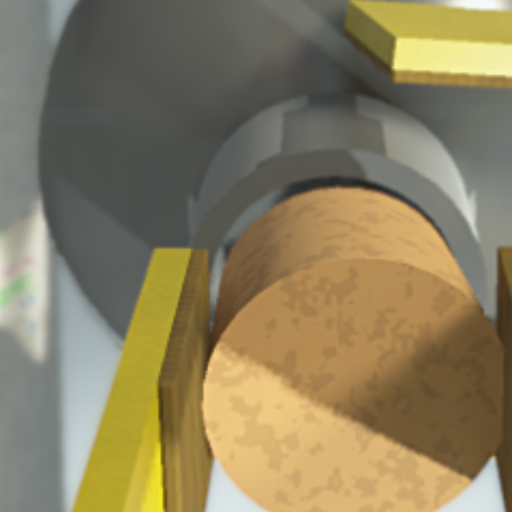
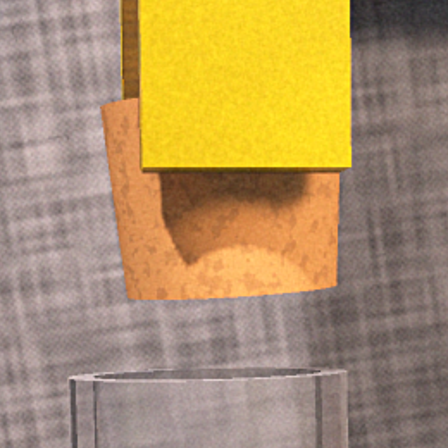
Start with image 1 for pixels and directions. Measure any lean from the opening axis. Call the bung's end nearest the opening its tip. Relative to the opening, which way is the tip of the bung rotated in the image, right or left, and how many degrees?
Left, 4 degrees
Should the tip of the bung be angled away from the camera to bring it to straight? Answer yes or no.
yes
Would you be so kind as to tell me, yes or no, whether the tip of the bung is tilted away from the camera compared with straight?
No
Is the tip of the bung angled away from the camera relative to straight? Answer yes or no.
no
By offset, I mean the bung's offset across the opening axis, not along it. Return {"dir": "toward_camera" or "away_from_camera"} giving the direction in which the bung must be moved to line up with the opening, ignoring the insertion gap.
{"dir": "away_from_camera"}
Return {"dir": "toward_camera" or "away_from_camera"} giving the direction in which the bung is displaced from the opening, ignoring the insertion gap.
{"dir": "toward_camera"}
